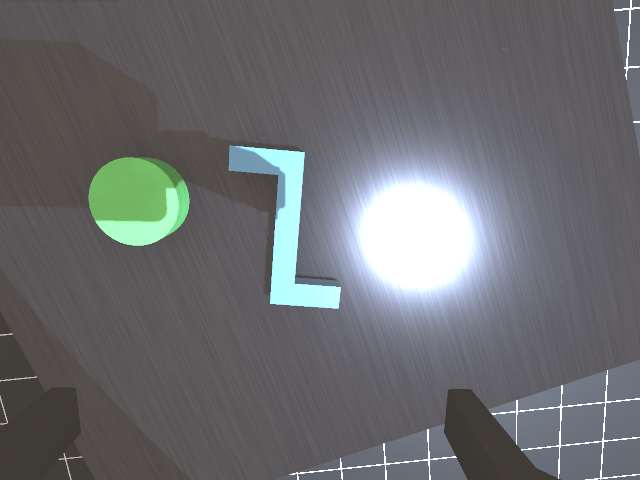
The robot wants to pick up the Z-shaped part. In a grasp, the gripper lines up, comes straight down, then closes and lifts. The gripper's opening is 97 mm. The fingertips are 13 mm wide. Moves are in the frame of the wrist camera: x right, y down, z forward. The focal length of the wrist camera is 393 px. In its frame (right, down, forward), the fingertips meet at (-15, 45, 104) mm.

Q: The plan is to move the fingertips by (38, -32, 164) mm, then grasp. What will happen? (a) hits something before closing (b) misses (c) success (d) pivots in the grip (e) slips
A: a

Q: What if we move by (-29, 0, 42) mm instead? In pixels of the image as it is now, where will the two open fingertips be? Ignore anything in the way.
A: (70, 361) and (334, 363)

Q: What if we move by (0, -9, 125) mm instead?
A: (211, 300) and (377, 302)

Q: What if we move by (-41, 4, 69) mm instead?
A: (80, 352) and (303, 353)

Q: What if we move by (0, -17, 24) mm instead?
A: (124, 326) and (422, 329)

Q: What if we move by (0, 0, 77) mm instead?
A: (182, 337) and (392, 339)

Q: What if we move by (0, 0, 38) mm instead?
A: (144, 364) and (412, 366)
